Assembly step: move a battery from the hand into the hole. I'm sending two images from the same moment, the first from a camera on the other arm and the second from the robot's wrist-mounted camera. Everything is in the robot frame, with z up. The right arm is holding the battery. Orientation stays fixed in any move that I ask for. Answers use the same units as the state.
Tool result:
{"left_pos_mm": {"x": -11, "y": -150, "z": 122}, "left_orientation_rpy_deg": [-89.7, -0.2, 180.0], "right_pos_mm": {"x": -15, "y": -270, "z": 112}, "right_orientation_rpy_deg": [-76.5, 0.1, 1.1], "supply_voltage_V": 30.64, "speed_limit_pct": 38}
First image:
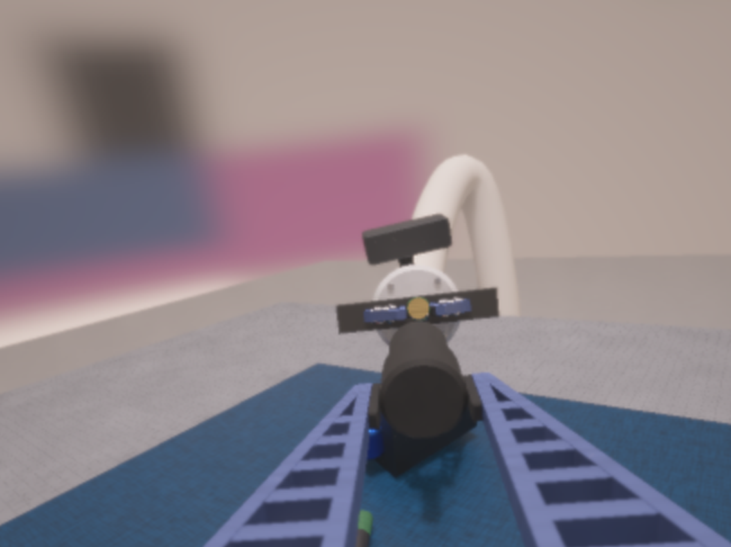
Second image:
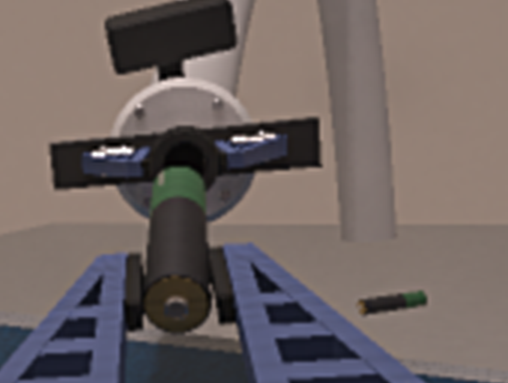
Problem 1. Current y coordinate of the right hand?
-270 mm
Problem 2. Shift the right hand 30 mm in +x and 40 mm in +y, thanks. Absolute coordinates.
{"x": 15, "y": -230, "z": 112}
